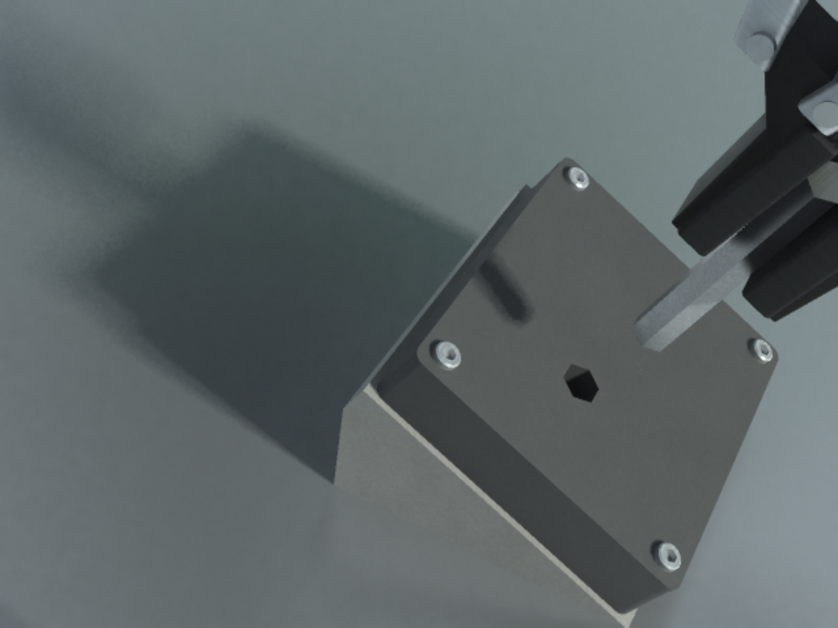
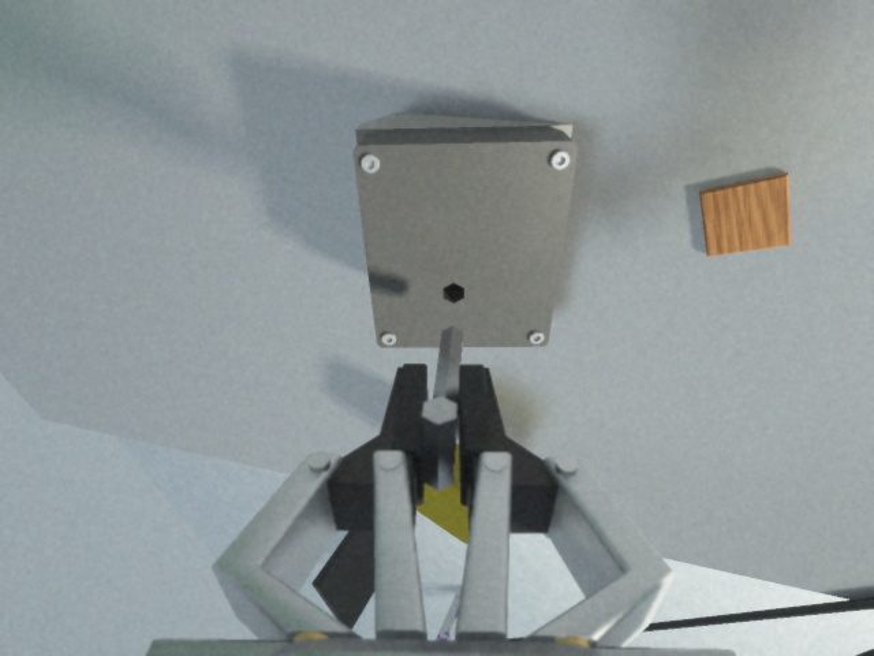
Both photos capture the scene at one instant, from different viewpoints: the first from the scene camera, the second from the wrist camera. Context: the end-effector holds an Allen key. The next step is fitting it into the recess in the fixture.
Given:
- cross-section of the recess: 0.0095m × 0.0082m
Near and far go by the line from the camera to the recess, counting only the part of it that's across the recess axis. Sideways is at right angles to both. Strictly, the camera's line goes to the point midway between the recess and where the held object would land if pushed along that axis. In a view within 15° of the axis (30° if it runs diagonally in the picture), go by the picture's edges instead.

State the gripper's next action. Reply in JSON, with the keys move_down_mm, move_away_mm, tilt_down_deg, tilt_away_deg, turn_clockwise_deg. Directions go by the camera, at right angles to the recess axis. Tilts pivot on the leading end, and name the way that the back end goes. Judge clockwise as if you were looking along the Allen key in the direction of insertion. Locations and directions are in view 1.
{"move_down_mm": 0.1, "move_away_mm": 2.5, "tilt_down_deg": 4, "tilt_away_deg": 1, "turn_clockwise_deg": -1}
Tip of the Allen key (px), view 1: [647, 335]
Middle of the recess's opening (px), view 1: [581, 383]
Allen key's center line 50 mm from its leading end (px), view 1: [818, 186]
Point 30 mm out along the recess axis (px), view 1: [671, 317]
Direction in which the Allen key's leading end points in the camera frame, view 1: [-0.46, 0.52, 0.72]
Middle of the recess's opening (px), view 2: [453, 293]
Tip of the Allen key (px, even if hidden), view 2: [452, 335]
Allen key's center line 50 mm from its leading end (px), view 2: [441, 449]
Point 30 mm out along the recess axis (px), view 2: [454, 339]
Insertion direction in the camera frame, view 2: [0.02, -0.58, 0.82]
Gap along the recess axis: 24.6 mm
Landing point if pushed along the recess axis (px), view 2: [451, 298]
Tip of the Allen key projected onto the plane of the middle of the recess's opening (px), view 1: [574, 387]
